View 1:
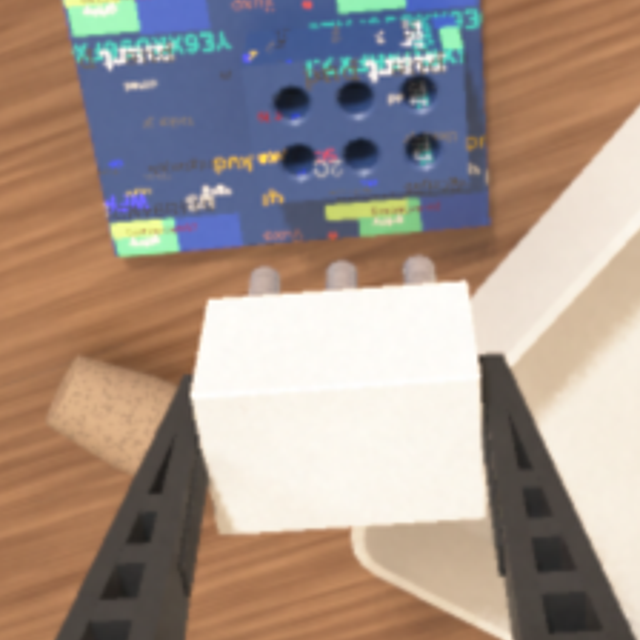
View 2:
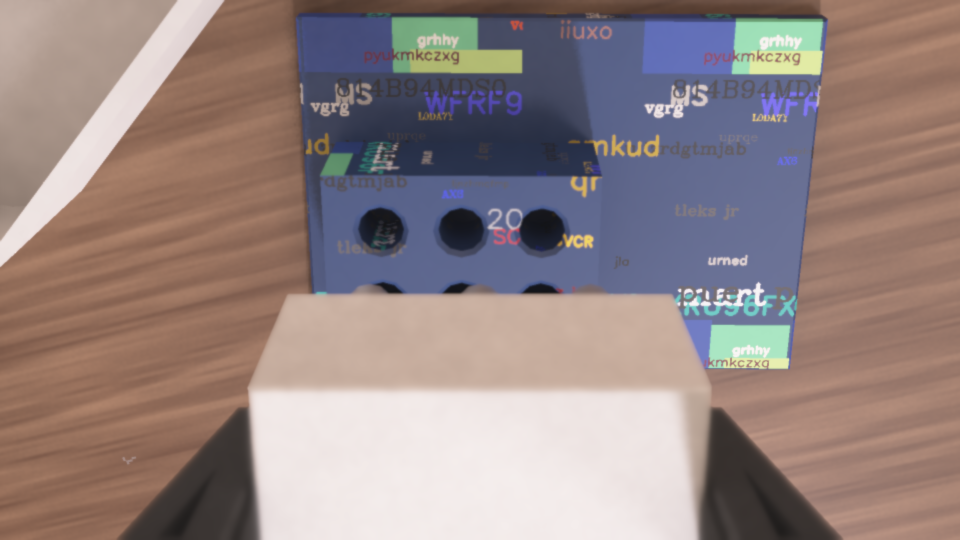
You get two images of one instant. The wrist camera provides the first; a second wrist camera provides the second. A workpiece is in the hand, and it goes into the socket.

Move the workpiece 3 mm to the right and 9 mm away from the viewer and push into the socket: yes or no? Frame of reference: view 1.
No. That move goes the wrong way. Swing the workpiece's back end 2° toward the viewer, pivoting on its leading end. Move the workpiece 3 mm to the right and 9 mm toward the viewer. Then slide it straight in.
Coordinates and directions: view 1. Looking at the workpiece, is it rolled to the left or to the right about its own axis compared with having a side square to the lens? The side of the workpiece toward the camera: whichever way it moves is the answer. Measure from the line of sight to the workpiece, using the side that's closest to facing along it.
Left
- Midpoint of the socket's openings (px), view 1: [358, 128]
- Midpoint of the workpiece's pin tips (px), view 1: [345, 305]
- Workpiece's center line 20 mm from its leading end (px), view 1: [344, 387]
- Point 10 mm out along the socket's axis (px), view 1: [359, 151]
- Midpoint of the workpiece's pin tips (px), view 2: [480, 355]
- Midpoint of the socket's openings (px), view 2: [461, 268]
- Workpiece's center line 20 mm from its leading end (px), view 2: [480, 440]
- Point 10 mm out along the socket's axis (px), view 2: [459, 295]
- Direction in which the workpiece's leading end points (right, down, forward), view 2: [0.00, -0.34, 0.94]
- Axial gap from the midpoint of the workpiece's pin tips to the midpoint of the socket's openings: 47 mm
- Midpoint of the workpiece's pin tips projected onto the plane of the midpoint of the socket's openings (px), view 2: [486, 214]
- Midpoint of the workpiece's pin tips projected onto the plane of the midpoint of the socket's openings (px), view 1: [342, 170]
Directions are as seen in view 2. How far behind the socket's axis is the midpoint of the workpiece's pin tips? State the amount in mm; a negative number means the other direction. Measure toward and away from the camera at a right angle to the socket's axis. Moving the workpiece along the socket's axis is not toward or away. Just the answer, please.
-9
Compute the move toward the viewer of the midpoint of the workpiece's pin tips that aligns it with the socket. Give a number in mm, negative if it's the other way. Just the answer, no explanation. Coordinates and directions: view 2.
-9
